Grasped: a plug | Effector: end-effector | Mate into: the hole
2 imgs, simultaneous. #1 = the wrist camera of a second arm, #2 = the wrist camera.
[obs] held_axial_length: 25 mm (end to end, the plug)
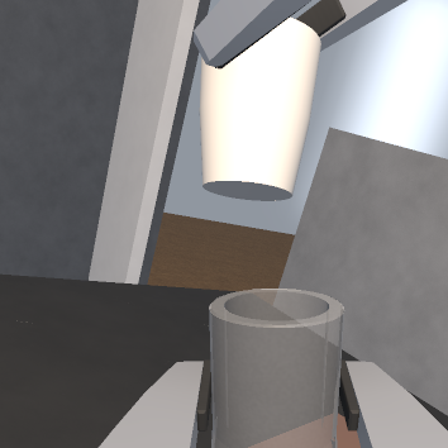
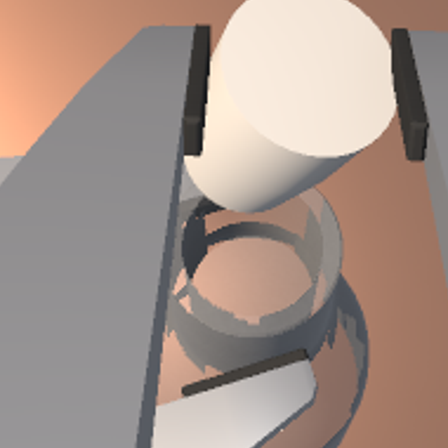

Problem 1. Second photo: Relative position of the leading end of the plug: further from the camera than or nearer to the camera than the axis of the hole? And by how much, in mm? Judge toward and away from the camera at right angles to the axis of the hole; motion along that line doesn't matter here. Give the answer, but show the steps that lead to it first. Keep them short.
The second photo: leading end at [243, 152], hole at [252, 245]
The first photo: leading end at [247, 191], hole at [276, 304]
Let g be the gap along the axis, d the offset away from the second photo's camera, and s the offset to the right in the second photo
s ≈ -1.2 mm
In the second photo it looks 11.5 mm out along the axis: 0.32 g + 0.95 d + 0.01 s = 11.5
In the first photo it looks 19.7 mm out along the axis: 0.96 g + 0.06 d + 0.27 s = 19.7
Solving: g = 20.5 mm, d = 5.2 mm
Answer: Further, 5.2 mm
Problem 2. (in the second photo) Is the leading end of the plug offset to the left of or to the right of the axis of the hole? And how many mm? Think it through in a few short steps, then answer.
Leading end at [243, 152], hole at [252, 245]
Gap along the axis ≈ 20.5 mm
Pushed straight in, it lands at [244, 209]
Its miss has a component of 8.6 px to the left
Scale that way ≈ 7.04 px/mm
Offset = 8.6 / 7.04 = 1.2 mm
Answer: Left, 1.2 mm
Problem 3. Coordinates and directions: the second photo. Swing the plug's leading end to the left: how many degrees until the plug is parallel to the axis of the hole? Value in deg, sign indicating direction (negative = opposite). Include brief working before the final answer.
Leading end at [243, 152]
20 mm back along its center line: [296, 86]
If it were straight, that would be at [243, 80]
The difference has a component of 53.3 px to the right
At about 9.06 px/mm, that's 53.3 / 9.06 = 5.9 mm
Its rear end leans asin(5.9 / 20) = 17° that way, so its leading end points to the left
Answer: -17
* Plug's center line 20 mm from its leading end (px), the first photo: [258, 71]
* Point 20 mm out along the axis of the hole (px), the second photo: [253, 193]
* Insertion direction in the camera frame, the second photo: [-0.01, 0.49, 0.87]
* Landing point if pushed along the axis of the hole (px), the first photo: [248, 304]
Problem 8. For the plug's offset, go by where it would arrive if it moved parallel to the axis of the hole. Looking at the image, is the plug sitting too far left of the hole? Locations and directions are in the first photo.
Yes
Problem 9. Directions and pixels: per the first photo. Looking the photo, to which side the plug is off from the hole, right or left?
Left
